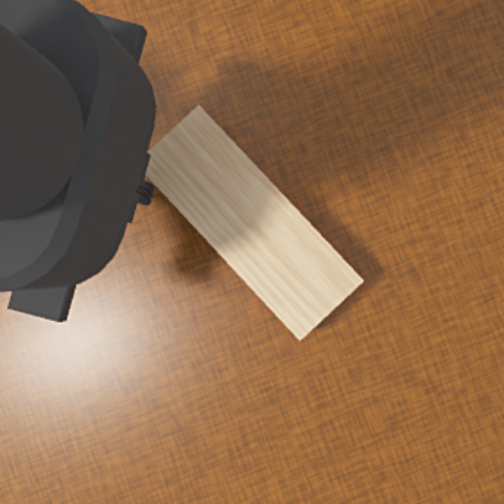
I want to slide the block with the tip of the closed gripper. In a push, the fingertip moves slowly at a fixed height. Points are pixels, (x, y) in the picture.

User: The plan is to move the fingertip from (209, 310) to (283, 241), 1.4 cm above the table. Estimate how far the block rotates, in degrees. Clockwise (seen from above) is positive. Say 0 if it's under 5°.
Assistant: -28
